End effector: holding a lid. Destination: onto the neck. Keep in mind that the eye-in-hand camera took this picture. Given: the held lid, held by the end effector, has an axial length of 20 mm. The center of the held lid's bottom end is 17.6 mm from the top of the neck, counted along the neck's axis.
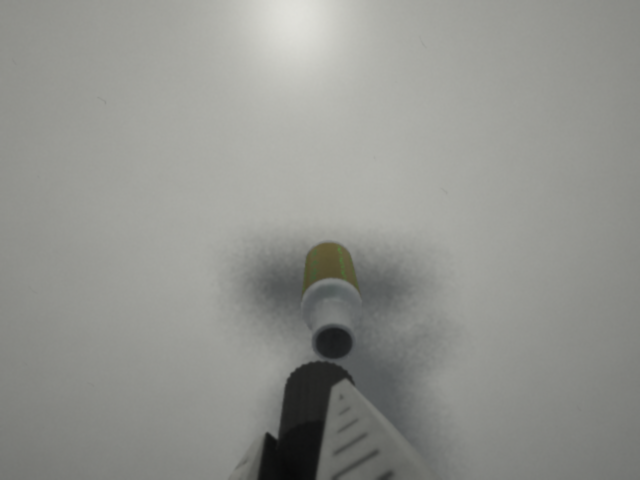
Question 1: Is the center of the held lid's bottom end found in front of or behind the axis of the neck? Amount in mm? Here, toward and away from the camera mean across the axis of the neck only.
Behind, 3.0 mm
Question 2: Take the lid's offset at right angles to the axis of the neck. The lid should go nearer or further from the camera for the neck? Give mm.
Nearer, 3.0 mm.
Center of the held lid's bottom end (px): (320,389)
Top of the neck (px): (334,343)
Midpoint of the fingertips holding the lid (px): (319,430)
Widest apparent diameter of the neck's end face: 46 px
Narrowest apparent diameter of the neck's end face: 38 px
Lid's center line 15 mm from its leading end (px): (320,435)
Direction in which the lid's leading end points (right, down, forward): [0.00, -0.32, 0.95]
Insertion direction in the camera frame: [0.00, -0.32, 0.95]
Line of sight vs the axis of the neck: 36°
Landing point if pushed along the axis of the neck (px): (320,351)
